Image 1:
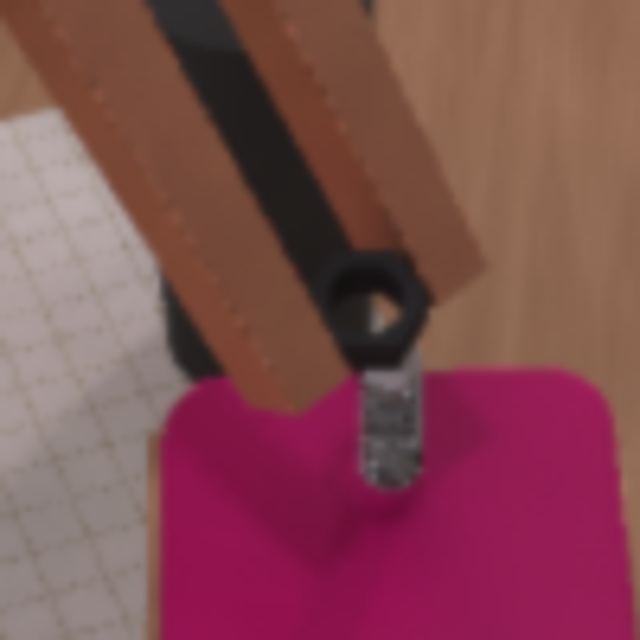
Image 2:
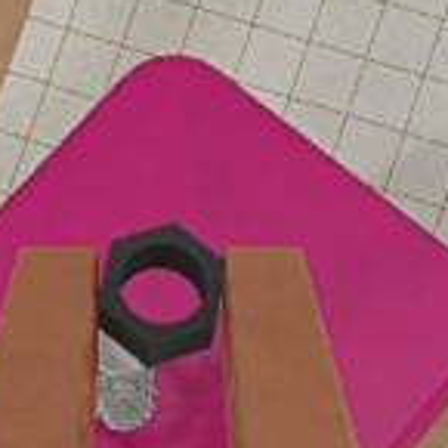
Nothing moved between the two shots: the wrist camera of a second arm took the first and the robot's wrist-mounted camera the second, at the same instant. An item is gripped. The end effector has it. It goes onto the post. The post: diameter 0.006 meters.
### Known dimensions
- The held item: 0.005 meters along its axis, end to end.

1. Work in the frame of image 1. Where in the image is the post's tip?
[392, 362]
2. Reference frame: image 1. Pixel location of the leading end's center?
[365, 326]
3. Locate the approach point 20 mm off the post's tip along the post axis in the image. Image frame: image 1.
[393, 233]
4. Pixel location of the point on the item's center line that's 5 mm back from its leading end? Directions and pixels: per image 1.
[365, 298]
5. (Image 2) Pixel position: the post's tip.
[120, 342]
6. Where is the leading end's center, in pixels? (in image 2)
[159, 307]
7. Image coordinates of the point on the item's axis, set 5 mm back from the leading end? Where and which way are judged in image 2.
[162, 283]
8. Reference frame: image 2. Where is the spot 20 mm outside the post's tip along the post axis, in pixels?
[115, 262]
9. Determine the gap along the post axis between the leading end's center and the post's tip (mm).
9
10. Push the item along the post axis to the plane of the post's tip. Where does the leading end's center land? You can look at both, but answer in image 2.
[159, 342]
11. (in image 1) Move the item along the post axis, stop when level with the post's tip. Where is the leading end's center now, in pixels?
[365, 383]
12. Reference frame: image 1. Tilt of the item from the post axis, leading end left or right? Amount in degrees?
0 deg
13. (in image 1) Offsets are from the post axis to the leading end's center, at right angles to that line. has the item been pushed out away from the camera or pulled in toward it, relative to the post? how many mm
pulled in toward the camera, 2 mm
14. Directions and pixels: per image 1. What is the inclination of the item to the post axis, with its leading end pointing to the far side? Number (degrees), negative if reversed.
5
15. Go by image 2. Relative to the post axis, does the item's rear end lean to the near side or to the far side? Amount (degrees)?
4 deg to the far side
